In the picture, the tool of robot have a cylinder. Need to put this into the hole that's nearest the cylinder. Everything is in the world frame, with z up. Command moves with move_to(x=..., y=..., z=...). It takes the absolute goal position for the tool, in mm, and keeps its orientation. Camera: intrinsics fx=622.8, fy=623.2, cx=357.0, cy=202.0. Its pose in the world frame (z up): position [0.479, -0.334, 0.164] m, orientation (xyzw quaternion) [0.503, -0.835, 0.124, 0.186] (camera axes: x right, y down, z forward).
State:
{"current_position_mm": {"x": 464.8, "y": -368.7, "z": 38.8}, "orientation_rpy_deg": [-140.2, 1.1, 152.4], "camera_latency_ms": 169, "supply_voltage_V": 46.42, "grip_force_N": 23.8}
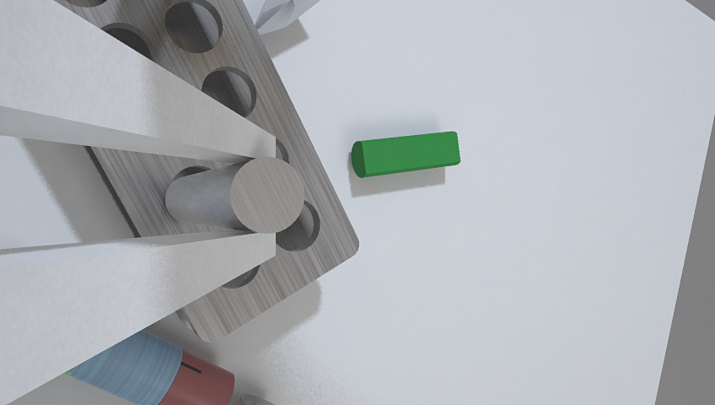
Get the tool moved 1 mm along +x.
move_to(x=465.8, y=-368.7, z=38.8)
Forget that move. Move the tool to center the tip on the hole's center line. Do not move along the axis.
move_to(x=464.8, y=-372.2, z=38.8)
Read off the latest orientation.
[-140.2, 1.1, 152.4]
